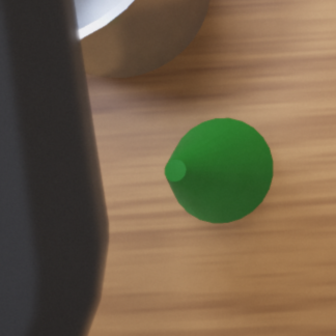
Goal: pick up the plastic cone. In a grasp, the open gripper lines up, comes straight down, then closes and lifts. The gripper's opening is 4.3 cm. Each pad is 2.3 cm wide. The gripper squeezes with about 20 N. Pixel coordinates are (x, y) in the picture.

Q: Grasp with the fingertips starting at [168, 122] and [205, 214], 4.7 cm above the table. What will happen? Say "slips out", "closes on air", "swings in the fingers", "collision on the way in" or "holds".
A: holds
